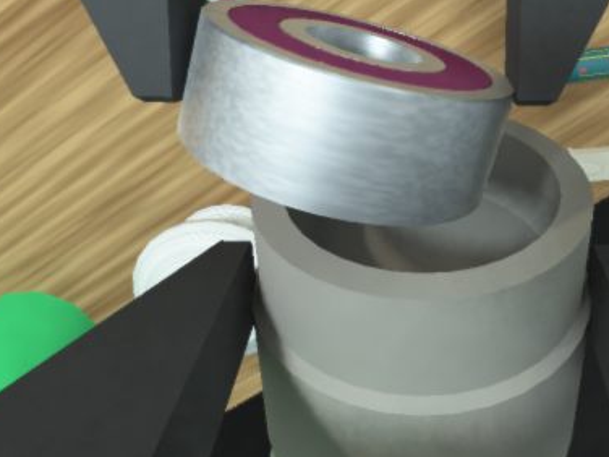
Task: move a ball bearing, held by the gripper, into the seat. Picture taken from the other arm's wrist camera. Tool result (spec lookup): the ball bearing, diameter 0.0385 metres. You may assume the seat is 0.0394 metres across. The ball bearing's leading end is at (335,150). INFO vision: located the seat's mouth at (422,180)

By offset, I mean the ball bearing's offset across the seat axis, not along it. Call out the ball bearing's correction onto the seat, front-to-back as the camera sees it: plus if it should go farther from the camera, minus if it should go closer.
+8.0 mm
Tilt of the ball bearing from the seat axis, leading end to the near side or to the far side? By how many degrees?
11 degrees to the near side
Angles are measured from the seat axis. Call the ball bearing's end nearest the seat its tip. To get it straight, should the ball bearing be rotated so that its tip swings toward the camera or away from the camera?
Away from the camera
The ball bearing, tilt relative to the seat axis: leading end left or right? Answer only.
Left
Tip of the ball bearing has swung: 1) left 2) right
1
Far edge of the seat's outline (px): (414,116)
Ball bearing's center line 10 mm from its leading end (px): (355,76)
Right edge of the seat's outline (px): (556,176)
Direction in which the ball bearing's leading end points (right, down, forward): [-0.27, 0.94, 0.22]
